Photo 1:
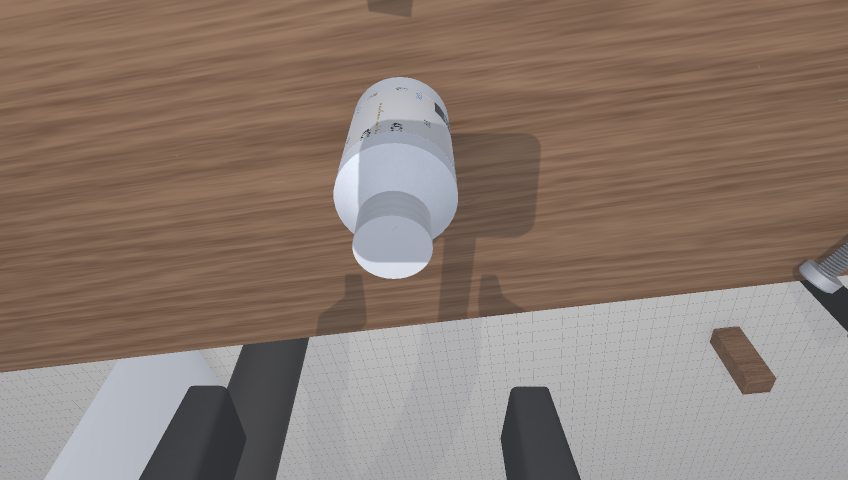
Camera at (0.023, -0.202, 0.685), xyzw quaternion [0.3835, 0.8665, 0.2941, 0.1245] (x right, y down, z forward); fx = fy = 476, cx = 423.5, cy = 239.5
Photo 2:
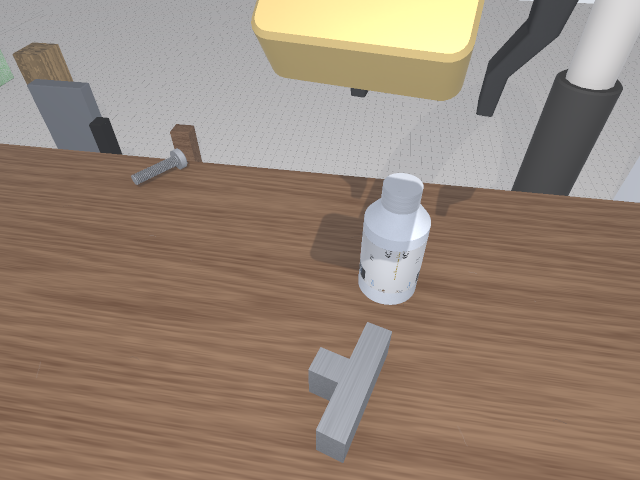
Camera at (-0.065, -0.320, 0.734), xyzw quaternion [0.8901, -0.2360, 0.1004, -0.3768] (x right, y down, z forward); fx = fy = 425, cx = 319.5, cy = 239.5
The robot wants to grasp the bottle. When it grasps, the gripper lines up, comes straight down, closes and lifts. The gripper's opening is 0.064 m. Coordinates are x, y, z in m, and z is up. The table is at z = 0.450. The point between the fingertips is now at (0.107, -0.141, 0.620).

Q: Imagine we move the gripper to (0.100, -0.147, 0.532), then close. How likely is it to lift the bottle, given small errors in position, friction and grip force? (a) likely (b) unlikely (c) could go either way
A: a

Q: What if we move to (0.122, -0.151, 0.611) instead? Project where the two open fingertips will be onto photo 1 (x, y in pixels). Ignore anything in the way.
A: (186, 394) and (434, 395)

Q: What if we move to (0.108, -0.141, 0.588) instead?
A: (269, 319) and (487, 320)

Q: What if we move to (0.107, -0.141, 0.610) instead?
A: (249, 381) and (499, 382)

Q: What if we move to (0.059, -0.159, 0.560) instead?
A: (332, 124) and (561, 127)

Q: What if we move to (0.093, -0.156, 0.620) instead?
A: (210, 359) and (510, 360)

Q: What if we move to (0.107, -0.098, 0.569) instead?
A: (387, 334) and (563, 335)

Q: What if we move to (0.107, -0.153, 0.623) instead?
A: (185, 409) and (472, 410)
